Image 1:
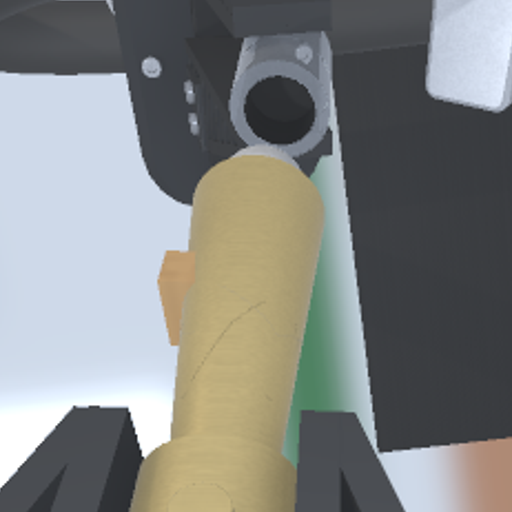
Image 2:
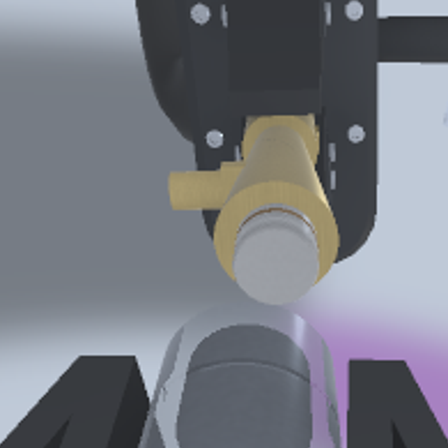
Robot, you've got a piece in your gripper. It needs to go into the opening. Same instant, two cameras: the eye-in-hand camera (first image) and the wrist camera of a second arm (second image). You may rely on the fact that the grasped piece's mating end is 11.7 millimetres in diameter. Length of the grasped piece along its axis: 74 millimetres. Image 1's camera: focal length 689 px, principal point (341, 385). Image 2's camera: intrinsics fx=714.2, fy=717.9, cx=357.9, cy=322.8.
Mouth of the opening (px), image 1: (279, 111)
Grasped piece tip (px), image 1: (264, 180)
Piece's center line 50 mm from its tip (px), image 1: (225, 454)
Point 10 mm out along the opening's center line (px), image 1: (276, 139)
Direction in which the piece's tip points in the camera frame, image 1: [0.00, -0.74, 0.68]
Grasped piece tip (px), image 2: (275, 268)
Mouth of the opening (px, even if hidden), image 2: (249, 376)
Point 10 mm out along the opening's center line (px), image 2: (253, 327)
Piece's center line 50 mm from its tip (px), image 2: (279, 156)
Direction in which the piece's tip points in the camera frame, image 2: [0.08, 0.50, -0.86]
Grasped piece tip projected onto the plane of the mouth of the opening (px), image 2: (271, 380)
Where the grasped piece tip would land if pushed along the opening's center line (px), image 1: (275, 98)

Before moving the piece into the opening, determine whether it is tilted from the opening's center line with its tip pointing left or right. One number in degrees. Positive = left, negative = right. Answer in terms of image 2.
0

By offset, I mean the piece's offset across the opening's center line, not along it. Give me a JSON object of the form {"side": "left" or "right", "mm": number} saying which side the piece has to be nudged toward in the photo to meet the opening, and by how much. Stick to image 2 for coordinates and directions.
{"side": "left", "mm": 2.3}

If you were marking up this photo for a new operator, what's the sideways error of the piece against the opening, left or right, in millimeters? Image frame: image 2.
Right, 2.3 mm
